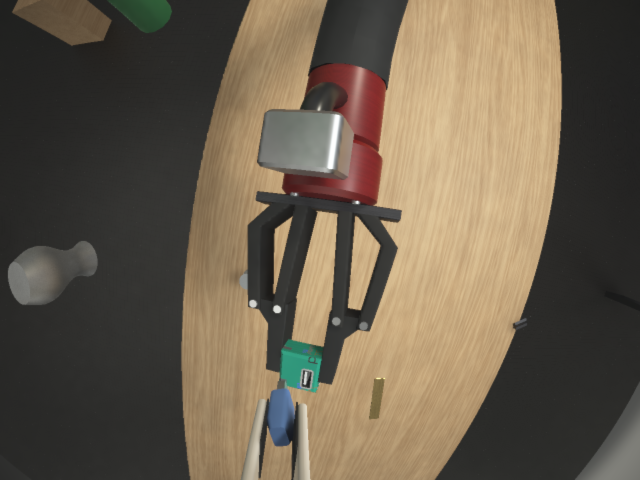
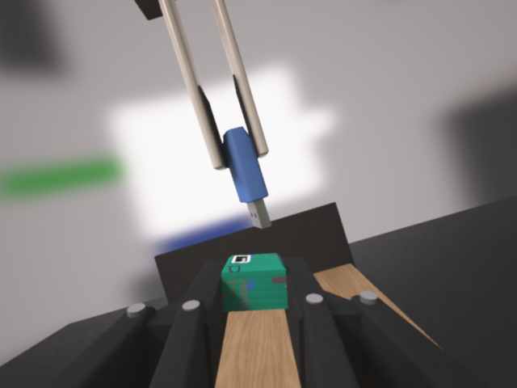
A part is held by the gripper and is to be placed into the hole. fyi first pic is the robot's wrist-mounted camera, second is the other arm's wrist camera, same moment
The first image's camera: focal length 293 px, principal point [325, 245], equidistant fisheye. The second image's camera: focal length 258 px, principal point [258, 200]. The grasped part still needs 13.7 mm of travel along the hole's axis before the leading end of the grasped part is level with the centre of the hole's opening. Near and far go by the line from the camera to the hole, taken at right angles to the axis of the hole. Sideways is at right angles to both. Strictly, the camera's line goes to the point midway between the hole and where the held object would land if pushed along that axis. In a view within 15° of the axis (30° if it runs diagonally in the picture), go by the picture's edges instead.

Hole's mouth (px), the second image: [241, 258]
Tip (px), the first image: [283, 389]
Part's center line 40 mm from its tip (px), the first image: [279, 434]
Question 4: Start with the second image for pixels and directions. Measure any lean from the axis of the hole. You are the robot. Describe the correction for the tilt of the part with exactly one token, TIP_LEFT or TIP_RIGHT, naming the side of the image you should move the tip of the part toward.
TIP_LEFT
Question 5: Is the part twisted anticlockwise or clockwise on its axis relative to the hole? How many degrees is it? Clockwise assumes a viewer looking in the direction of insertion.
Anticlockwise, 18 deg
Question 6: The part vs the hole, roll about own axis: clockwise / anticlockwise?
Anticlockwise
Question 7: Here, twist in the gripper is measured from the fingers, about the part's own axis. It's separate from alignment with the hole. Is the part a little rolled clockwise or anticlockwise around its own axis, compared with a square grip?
Anticlockwise
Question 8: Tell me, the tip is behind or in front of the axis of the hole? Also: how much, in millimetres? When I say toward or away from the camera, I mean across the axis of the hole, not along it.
Behind, 0.3 mm
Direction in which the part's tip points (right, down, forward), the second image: [0.30, 0.95, 0.11]
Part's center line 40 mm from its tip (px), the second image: [234, 135]
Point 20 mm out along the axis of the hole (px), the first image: [297, 399]
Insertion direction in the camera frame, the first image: [0.19, -0.16, 0.97]
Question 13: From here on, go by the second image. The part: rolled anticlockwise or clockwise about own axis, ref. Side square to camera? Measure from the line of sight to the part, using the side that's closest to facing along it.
Anticlockwise
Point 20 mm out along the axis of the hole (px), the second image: [239, 212]
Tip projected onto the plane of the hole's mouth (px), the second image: [263, 257]
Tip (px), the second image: [262, 225]
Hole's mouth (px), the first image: [306, 379]
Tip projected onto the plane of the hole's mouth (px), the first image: [290, 376]
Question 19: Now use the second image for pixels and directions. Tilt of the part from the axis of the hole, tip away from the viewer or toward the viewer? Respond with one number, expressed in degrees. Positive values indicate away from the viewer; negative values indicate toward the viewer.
7
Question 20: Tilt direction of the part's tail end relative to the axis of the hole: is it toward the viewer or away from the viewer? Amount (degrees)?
Toward, 7 deg
